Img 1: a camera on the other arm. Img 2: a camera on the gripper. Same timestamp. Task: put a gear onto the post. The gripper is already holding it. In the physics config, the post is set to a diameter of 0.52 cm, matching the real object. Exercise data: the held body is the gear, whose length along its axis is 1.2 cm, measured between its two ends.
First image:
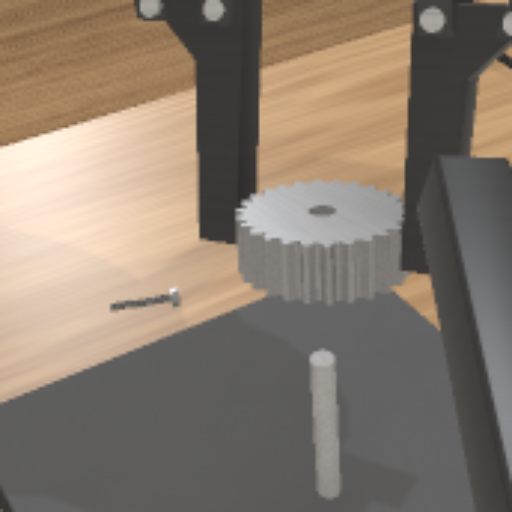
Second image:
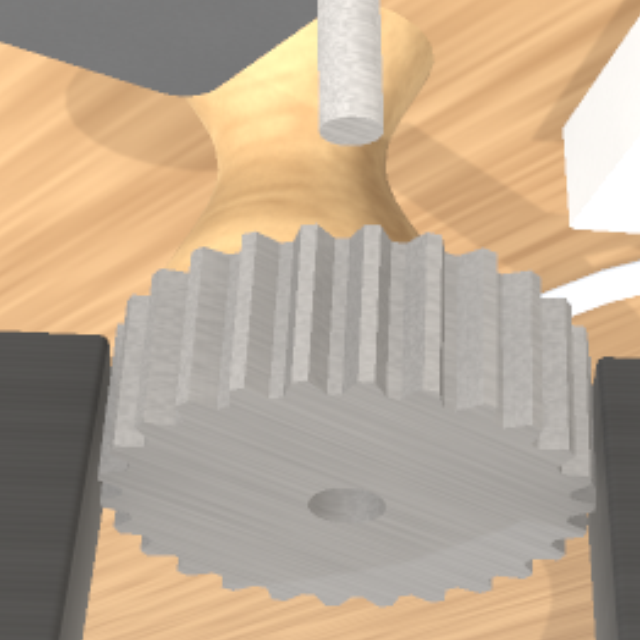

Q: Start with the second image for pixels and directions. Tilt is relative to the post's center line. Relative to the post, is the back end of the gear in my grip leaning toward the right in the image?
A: No

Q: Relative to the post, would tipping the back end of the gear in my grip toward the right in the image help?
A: Yes

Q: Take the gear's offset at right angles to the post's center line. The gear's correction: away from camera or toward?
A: Away from the camera.

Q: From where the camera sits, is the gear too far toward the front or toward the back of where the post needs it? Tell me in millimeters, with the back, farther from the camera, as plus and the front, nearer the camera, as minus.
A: -4.1 mm

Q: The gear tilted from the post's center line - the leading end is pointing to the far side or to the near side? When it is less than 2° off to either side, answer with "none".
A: Far side

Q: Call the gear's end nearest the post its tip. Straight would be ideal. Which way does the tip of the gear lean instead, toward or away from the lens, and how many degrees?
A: Away from the lens, 10.8°
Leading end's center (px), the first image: [324, 265]
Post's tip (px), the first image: [322, 358]
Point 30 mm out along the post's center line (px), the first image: [316, 240]
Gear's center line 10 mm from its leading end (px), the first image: [322, 220]
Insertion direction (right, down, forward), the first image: [0.11, 0.88, 0.46]
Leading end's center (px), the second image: [353, 359]
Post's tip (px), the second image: [351, 131]
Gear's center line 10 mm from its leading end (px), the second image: [348, 479]
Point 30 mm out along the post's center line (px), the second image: [359, 492]
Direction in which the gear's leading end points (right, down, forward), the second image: [0.02, -0.83, 0.55]
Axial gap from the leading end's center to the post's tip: 20.9 mm
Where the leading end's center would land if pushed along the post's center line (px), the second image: [348, 107]
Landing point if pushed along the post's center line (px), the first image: [327, 346]
